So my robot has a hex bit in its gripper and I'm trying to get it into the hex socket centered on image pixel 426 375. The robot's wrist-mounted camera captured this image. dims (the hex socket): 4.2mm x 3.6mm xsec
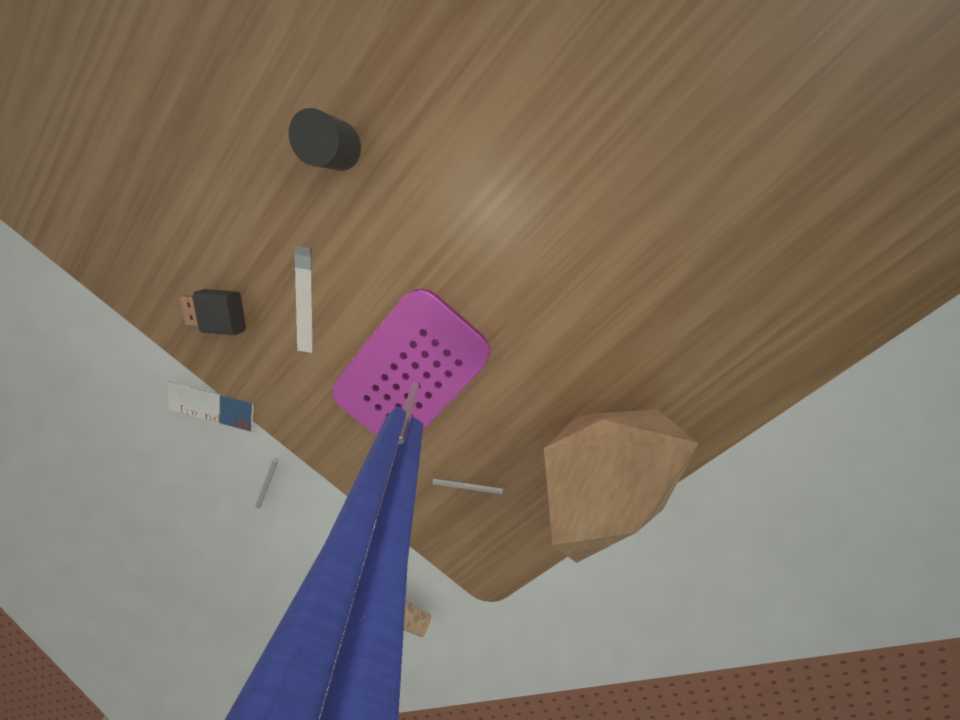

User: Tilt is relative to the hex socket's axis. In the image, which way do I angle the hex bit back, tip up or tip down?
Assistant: Tip down
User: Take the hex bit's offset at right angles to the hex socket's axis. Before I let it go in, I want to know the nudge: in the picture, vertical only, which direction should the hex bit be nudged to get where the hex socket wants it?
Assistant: Down
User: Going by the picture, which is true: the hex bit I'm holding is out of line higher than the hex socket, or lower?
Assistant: higher
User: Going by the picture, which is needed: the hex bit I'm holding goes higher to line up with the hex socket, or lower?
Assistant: lower
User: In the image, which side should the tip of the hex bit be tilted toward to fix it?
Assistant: Right
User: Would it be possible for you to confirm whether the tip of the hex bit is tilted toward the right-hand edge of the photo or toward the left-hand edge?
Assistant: It is tilted toward the left-hand edge.
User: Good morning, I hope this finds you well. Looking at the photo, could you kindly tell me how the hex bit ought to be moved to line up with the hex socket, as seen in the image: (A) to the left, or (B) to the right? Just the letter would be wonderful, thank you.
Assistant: A
